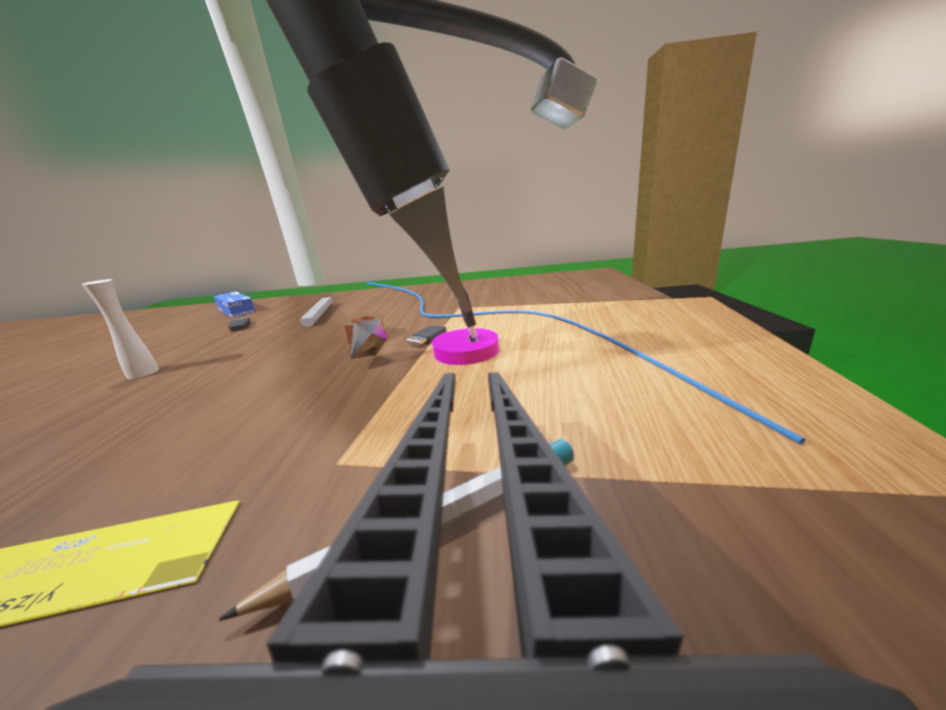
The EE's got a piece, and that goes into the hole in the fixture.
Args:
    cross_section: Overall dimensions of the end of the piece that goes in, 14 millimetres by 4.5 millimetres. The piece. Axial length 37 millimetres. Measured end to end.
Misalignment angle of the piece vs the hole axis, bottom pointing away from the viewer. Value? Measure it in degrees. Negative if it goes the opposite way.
1

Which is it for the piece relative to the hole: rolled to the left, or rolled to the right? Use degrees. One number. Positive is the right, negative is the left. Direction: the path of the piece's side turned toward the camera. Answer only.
0

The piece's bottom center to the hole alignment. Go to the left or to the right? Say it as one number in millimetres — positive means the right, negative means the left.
-0.6

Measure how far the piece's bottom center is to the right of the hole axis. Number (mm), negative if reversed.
0.6

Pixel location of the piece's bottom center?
(473, 334)

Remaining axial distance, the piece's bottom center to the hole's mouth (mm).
3.5 mm

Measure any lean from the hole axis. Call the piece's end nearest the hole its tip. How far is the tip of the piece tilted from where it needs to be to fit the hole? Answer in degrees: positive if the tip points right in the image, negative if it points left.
+10°

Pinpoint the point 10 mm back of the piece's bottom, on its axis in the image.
(469, 322)

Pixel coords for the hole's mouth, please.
(473, 338)

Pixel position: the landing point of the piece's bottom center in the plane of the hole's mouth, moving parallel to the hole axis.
(473, 338)

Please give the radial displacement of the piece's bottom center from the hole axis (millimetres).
0.8
